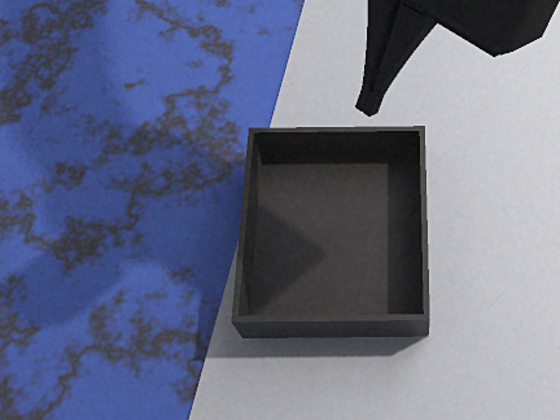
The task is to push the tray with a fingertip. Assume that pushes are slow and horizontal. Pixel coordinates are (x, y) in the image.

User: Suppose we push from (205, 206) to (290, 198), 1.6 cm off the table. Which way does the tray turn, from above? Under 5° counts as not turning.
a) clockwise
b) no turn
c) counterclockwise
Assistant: a

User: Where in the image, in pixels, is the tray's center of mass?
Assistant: (336, 233)

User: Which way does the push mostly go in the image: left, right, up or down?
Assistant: right
